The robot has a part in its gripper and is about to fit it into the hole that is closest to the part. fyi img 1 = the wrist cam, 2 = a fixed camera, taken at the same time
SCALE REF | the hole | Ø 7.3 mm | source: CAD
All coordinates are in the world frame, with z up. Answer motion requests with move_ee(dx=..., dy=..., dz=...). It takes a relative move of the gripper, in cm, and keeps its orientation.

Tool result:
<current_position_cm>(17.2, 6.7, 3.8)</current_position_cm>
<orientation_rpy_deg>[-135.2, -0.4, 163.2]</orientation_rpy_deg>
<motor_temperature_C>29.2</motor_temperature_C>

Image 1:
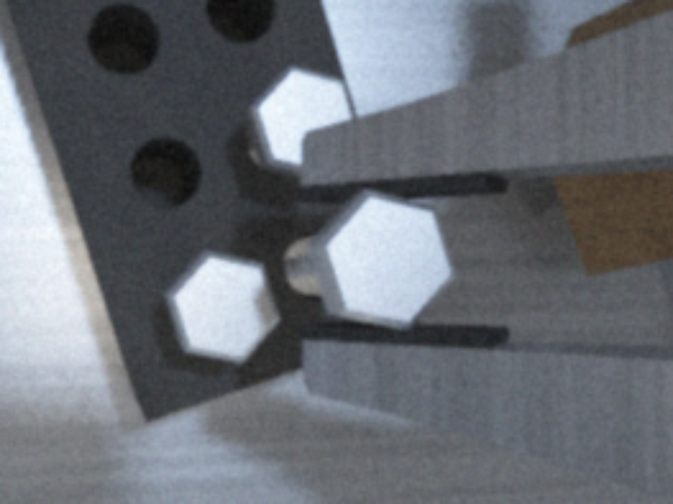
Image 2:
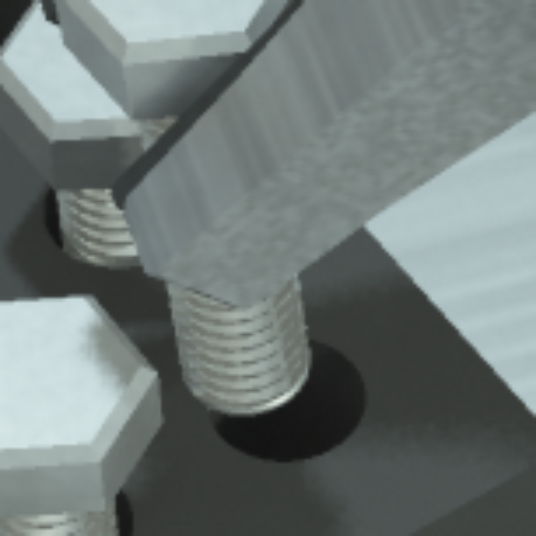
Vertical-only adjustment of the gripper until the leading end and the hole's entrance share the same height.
move_ee(dx=0.0, dy=0.0, dz=-0.3)
